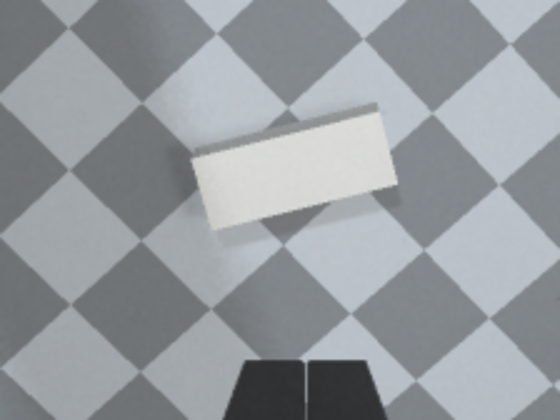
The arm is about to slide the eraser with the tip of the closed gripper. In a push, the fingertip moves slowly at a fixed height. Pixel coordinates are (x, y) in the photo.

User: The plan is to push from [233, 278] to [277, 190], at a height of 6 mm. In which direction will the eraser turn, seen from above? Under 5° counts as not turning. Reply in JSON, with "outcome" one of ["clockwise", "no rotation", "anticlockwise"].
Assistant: {"outcome": "clockwise"}
